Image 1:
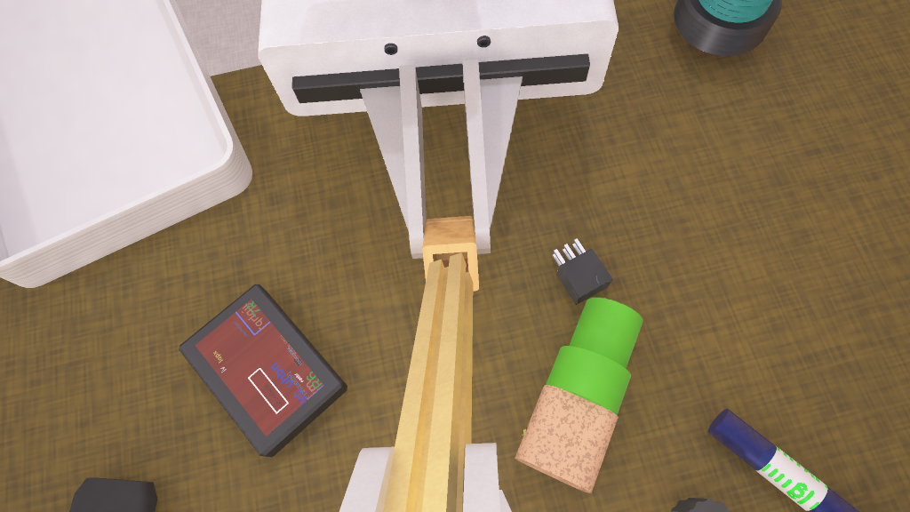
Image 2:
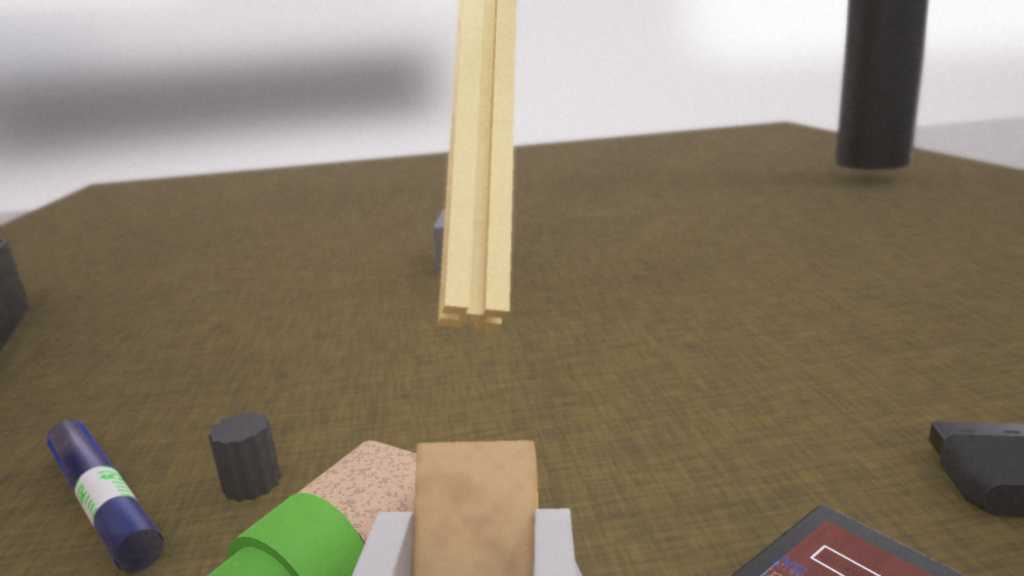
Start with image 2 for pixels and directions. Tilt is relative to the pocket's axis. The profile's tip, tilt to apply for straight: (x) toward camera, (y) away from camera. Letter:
x
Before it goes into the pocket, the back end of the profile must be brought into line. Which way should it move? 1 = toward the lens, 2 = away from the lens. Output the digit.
2
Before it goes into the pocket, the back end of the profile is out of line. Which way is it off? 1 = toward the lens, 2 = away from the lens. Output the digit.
1
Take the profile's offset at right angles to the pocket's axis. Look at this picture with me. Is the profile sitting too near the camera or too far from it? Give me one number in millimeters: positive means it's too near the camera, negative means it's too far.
+7.7 mm
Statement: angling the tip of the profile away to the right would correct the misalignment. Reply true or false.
true
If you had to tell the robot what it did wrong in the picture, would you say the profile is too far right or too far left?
I'd say it's too far left.
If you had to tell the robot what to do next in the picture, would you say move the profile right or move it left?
I'd say move it right.
